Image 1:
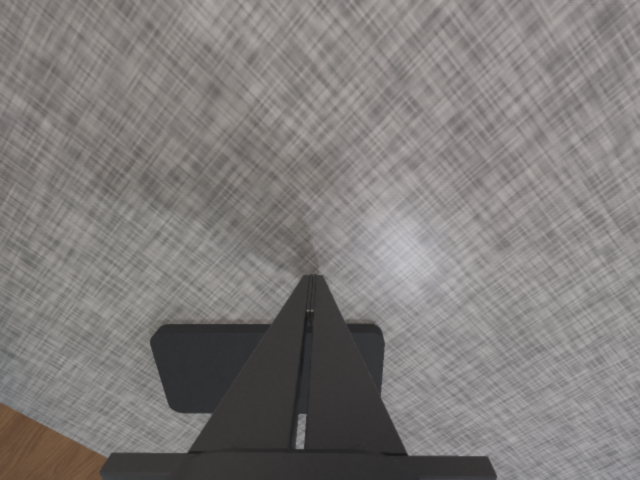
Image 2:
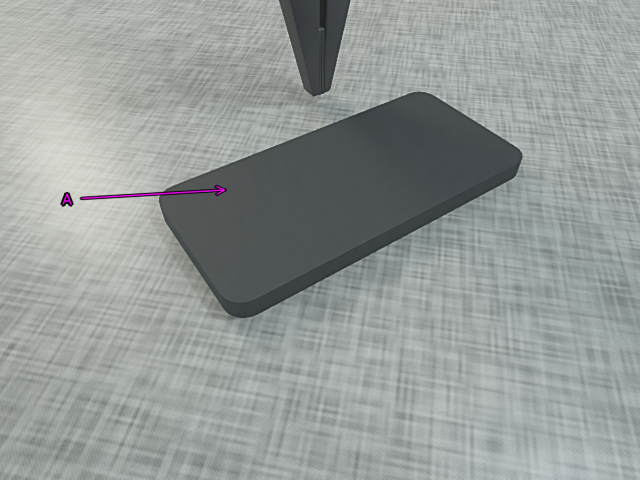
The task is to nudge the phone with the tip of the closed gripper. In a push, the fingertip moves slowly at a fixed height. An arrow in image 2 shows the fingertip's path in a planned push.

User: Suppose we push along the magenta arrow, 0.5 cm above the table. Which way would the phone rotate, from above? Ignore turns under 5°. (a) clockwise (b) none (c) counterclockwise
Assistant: c
